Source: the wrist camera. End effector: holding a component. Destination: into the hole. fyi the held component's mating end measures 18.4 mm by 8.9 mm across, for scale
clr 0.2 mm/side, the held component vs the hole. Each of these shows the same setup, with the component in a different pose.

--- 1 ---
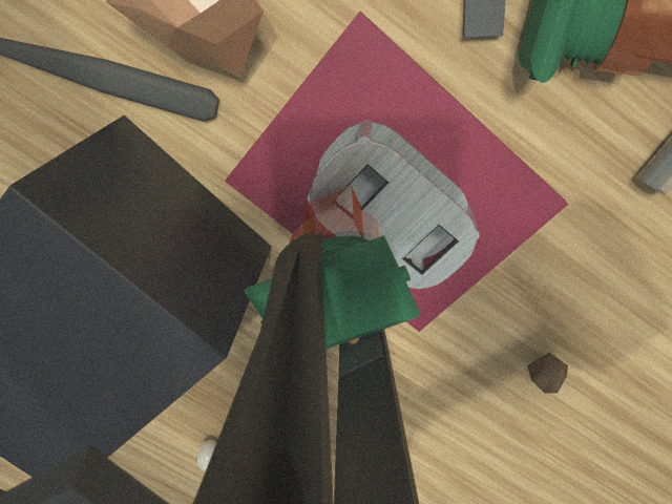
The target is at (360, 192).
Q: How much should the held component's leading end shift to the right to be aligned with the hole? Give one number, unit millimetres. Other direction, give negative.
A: 9.1
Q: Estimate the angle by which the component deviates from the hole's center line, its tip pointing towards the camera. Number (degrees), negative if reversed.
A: 3
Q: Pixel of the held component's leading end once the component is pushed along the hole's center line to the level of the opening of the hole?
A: (333, 200)

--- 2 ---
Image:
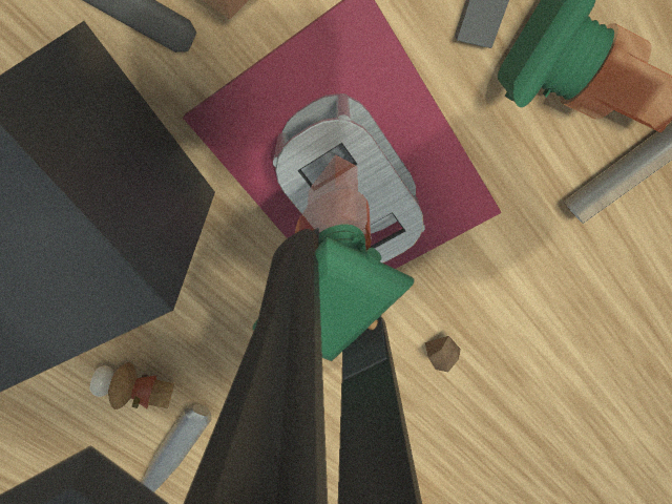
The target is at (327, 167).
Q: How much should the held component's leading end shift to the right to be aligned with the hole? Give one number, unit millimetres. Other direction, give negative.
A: -1.8
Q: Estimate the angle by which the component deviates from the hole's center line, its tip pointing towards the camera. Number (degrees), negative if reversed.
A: 9
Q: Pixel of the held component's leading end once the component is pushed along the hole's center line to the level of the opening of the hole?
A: (332, 164)

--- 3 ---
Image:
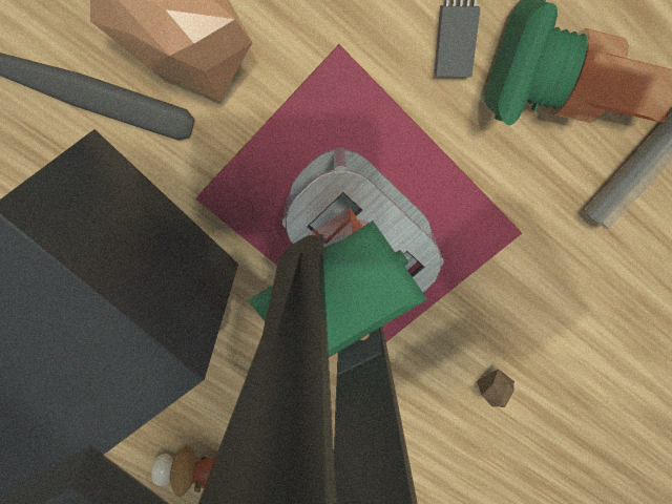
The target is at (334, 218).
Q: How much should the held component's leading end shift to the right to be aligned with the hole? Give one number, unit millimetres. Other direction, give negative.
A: -0.3
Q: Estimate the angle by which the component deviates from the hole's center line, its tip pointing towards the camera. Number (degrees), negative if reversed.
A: -6
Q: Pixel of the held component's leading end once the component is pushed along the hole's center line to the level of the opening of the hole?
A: (335, 222)

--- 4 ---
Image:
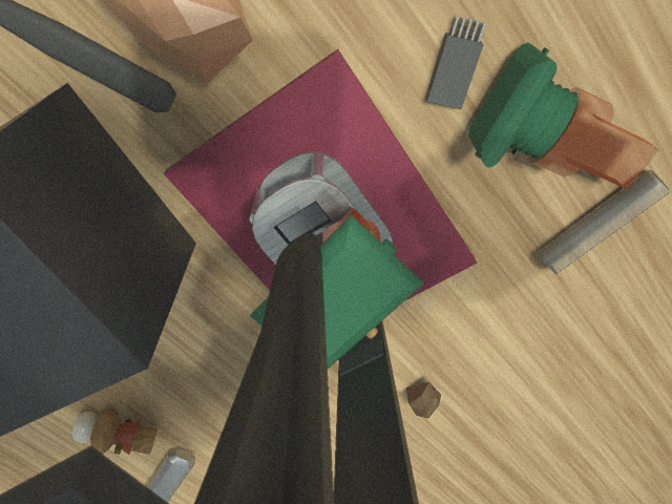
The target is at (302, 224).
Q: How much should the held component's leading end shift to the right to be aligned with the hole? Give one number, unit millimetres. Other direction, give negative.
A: -16.0
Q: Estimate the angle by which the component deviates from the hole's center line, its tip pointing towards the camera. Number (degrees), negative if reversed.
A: -11
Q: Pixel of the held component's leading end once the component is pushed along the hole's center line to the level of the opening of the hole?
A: (344, 225)

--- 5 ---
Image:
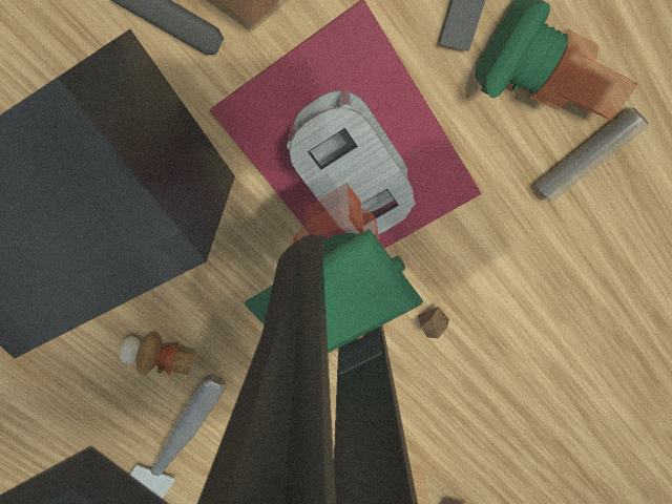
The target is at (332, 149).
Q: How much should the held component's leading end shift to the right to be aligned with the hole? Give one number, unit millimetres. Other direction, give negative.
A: 0.0
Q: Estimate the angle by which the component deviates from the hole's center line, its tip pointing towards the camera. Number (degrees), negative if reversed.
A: 0
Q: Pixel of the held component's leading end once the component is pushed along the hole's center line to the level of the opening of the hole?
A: (332, 149)

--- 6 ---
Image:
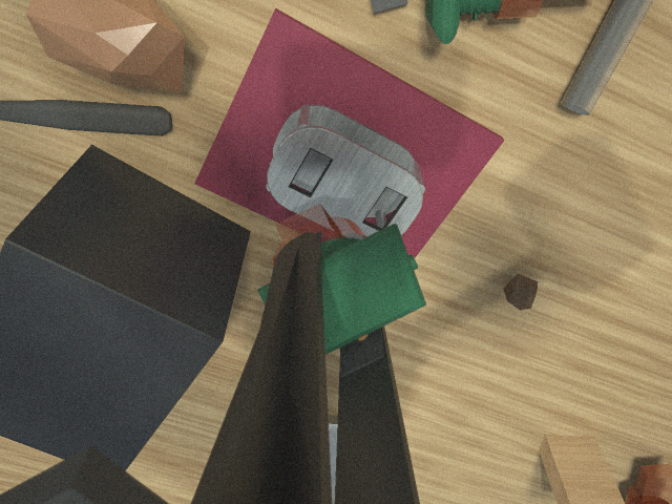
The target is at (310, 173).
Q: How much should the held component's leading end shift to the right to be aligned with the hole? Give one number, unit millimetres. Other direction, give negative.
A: 1.1
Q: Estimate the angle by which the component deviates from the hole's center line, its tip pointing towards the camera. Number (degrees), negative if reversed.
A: -12
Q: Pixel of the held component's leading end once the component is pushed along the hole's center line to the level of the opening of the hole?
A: (306, 186)
